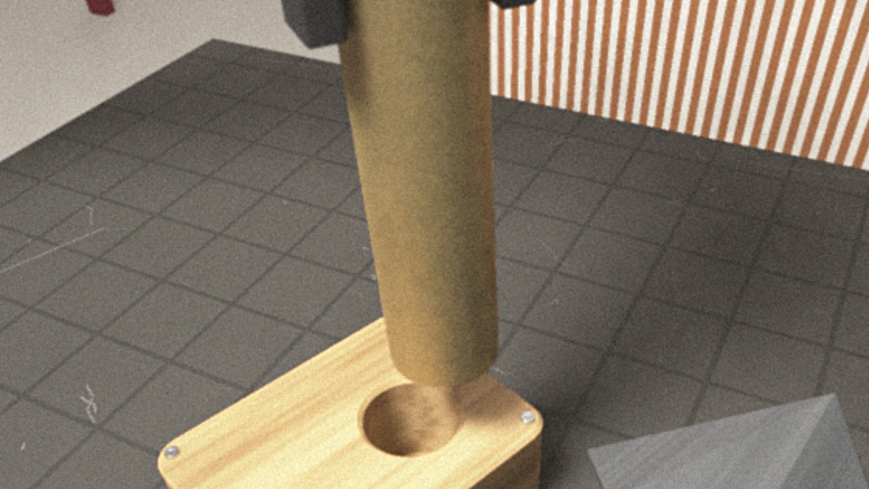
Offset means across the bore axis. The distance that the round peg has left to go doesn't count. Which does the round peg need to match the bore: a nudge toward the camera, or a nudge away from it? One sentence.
It needs a nudge away from the camera.
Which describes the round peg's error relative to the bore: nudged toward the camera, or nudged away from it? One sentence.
It's nudged toward the camera.
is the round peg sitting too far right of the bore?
yes
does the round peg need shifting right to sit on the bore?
no
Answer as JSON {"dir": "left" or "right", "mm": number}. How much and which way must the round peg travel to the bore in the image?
{"dir": "left", "mm": 10.8}
